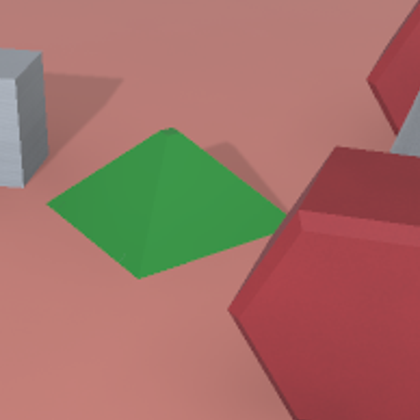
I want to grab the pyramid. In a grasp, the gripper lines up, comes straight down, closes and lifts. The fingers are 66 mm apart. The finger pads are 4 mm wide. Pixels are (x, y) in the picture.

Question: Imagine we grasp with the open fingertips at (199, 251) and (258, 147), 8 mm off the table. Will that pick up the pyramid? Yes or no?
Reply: No
